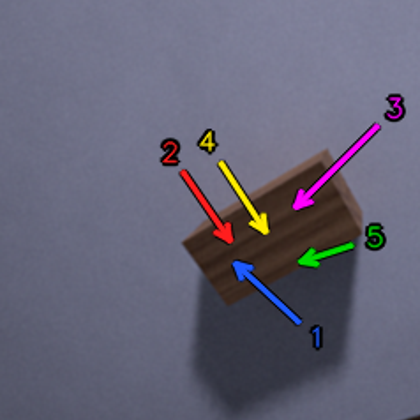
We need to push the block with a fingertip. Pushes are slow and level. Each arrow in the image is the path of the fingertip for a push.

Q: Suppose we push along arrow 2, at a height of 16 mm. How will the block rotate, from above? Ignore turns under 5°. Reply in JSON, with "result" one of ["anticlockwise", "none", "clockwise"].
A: {"result": "anticlockwise"}
